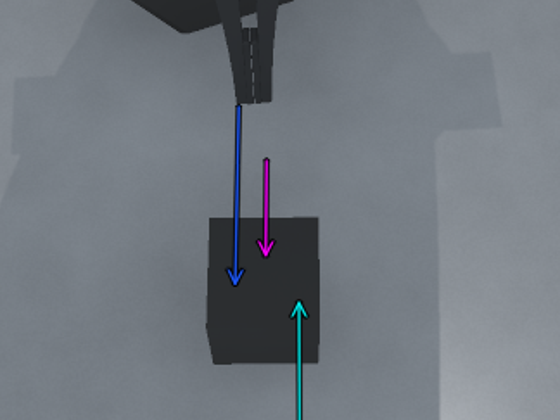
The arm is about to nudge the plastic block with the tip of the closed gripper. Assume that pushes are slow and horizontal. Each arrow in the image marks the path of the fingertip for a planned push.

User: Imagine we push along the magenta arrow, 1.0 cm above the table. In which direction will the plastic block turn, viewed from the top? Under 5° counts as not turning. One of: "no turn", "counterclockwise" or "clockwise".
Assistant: no turn

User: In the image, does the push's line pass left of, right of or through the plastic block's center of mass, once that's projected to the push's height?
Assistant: Through it

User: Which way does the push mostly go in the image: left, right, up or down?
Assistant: down

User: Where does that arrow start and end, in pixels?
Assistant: From (266, 160) to (265, 255)
